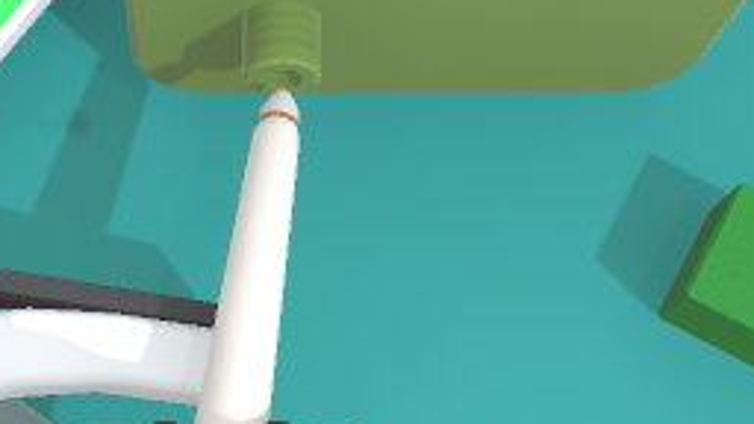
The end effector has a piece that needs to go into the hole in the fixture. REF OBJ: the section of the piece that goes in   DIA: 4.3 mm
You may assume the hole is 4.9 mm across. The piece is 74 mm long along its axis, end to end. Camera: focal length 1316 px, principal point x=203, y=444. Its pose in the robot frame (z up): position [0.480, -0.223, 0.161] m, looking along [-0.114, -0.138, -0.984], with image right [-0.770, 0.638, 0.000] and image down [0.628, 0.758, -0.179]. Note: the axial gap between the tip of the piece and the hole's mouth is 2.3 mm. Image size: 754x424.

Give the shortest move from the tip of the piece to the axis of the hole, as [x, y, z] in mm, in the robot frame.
[0.0, 0.0, -1.1]
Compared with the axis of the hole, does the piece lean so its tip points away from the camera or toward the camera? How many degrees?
10° away
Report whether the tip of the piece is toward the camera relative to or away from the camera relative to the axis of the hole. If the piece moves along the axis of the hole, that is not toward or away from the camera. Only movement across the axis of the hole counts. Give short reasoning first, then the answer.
Tip at x=282, y=95, hole at x=281, y=80
Gap along the axis ≈ 2.3 mm
Pushed straight in, it lands at x=282, y=75
Its miss has a component of 4.5 px toward the camera
Scale that way ≈ 4.11 px/mm
Offset = 4.5 / 4.11 = 1.1 mm
=> Toward
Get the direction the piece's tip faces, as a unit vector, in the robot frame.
[-0.74, -0.65, -0.15]
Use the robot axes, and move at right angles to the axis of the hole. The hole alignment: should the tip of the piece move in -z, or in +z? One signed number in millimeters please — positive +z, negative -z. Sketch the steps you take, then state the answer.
Move right ≈ -0.1 mm, along [-0.77, 0.64, 0.06]
Move away from the camera ≈ 1.1 mm, along [-0.05, 0.04, -1.00]
z: -0.1 × 0.06 + 1.1 × -1.0 = -1.1 mm
=> -1.1
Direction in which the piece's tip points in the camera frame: [0.15, -0.93, 0.33]
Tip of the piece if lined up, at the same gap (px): x=282, y=99
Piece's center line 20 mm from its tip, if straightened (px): x=284, y=270
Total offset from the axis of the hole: 1.1 mm
